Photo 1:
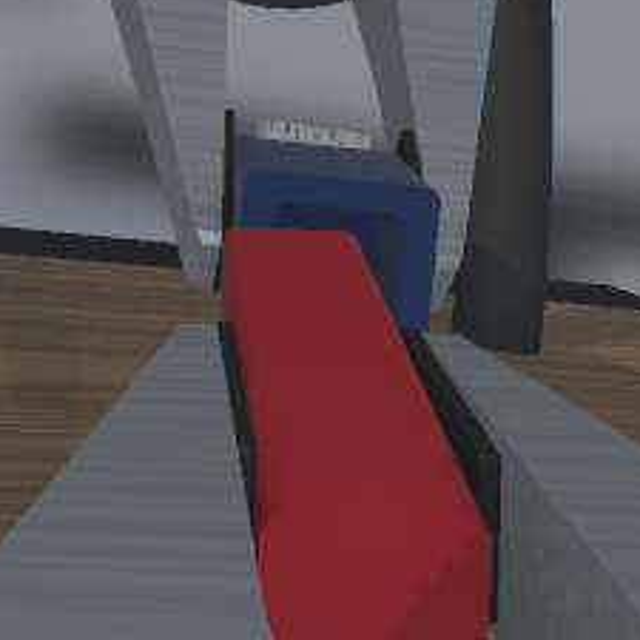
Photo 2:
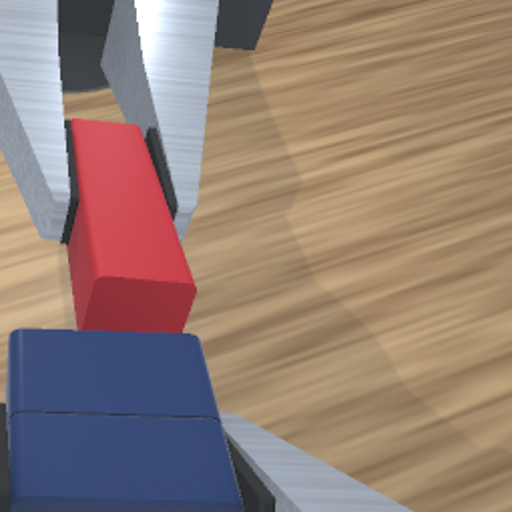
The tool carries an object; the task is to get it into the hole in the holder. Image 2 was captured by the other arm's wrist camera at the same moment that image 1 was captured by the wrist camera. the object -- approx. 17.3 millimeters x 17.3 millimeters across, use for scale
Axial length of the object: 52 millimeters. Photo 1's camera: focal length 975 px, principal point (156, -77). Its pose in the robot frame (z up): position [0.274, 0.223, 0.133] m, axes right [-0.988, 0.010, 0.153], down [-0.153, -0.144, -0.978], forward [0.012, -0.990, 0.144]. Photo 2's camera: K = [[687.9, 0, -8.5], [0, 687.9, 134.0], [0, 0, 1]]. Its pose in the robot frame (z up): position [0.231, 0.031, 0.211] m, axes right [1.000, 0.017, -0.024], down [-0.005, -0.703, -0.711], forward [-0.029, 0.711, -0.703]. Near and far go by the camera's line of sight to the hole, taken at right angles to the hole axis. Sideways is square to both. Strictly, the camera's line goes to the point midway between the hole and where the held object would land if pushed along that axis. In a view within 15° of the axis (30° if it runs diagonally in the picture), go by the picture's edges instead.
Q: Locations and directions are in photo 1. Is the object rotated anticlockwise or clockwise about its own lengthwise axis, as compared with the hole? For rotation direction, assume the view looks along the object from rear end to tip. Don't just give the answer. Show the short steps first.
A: Across its tip, its midline runs from (220, 292) to (355, 296)
Matched to the hole, that would run from (221, 287) to (355, 301)
So it's rolled about 5° anticlockwise
So: anticlockwise

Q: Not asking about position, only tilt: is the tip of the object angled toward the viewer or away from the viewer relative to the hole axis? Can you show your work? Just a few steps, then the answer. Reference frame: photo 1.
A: Tip at (288, 294)
50 mm back along its center line: (366, 602)
If it were straight, that would be at (370, 527)
The difference has a component of 70.1 px away from the viewer
At about 13.16 px/mm, that's 70.1 / 13.16 = 5.3 mm
Its rear end leans asin(5.3 / 50) = 6° that way, so its tip points toward the viewer
So: toward

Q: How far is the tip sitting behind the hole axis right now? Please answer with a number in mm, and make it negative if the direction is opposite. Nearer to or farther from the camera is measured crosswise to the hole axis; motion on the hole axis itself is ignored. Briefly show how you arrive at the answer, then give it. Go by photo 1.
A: Photo 1: tip at (288, 294), hole at (333, 277)
Photo 2: tip at (136, 317), hole at (95, 386)
Let g be the gap along the axis, d the offset away from photo 1's camera, and s the offset to the right in photo 1
s ≈ -6.5 mm
In photo 1 it looks -0.7 mm out along the axis: 0.36 g + 0.93 d + 0.06 s = -0.7
In photo 2 it looks 10.4 mm out along the axis: 0.85 g - 0.41 d + 0.34 s = 10.4
Solving: g = 12.4 mm, d = -5.1 mm
So: -5.1

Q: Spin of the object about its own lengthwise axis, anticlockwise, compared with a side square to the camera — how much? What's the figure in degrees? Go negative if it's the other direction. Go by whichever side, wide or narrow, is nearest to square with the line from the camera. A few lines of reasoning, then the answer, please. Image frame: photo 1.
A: Across its tip, its midline runs from (220, 292) to (355, 296)
Square to the camera, that would run from (222, 310) to (353, 278)
So it's rolled about 15° clockwise
So: -15

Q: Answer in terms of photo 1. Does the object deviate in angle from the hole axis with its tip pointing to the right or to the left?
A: right

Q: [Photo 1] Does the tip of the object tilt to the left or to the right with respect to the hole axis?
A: right
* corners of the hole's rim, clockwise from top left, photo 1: (277, 207), (402, 221), (389, 348), (263, 334)
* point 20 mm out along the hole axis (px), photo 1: (362, 334)
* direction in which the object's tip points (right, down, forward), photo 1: [0.01, -0.10, 1.00]
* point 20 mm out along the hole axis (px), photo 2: (84, 286)
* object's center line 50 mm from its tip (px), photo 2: (99, 158)
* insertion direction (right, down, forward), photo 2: [-0.02, 0.61, -0.79]
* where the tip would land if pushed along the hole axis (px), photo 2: (148, 383)
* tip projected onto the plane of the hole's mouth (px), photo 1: (276, 262)

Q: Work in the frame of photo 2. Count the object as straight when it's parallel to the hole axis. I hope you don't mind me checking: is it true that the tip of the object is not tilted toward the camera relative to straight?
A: No

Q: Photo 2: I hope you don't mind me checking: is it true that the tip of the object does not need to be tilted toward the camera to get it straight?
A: Yes
